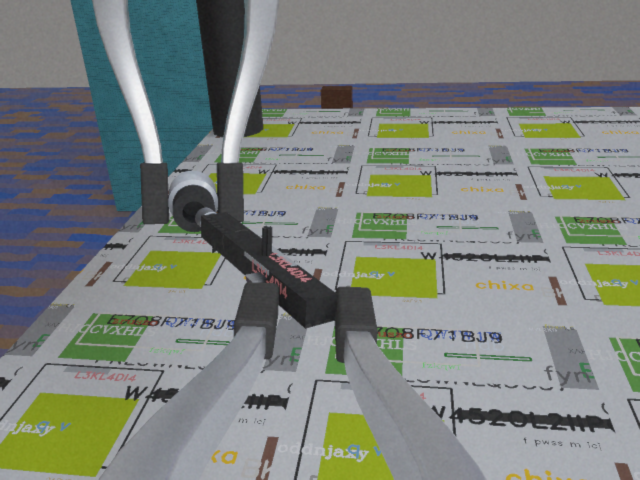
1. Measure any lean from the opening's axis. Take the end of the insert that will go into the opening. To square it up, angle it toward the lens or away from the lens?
Away from the lens
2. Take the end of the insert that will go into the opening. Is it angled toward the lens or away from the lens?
Toward the lens
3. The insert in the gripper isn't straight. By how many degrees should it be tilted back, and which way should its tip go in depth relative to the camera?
2°, tip away from the camera
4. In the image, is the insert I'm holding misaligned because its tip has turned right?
No
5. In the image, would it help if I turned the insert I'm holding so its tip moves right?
Yes
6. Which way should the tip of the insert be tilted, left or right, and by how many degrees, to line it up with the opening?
Right, 20 degrees
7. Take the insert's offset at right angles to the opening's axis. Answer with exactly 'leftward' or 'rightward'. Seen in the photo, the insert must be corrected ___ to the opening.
leftward
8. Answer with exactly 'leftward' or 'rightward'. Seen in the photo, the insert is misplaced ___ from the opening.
rightward
